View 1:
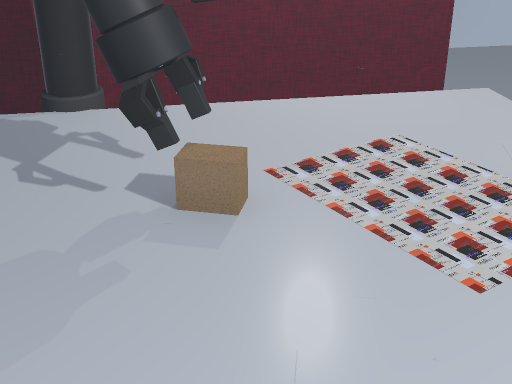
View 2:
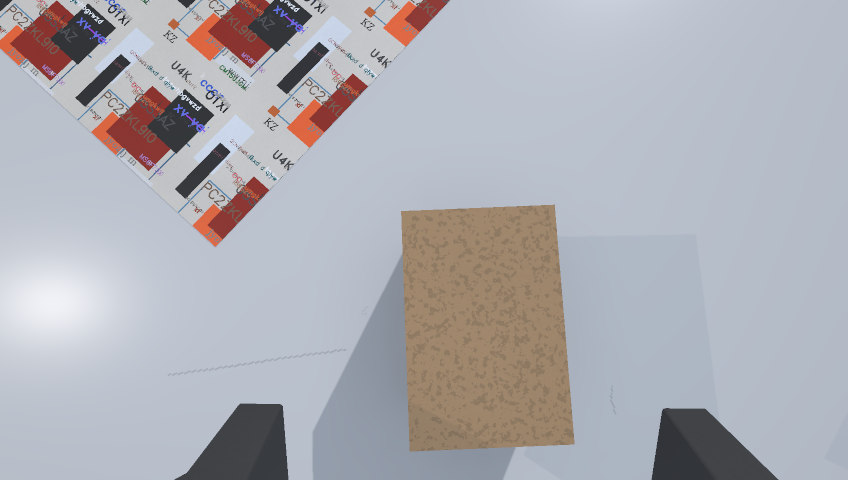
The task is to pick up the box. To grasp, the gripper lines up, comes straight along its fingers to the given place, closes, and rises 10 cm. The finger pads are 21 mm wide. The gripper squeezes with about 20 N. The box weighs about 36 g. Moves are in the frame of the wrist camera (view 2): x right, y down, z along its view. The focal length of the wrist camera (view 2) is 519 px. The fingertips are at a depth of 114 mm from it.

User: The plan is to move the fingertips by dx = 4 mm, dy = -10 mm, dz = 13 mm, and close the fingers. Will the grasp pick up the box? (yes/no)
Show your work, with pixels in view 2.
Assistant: Open fingertips: (316, 385) and (648, 389)
Their height above the table: 63 mm
Way in: clear.
Between the pads: nothing. They close 4 mm short of it.
Answer: no

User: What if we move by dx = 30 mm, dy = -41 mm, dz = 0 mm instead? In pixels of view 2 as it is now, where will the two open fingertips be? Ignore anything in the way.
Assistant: (422, 261) and (792, 264)

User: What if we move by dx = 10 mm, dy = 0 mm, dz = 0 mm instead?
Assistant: (329, 446) and (699, 450)
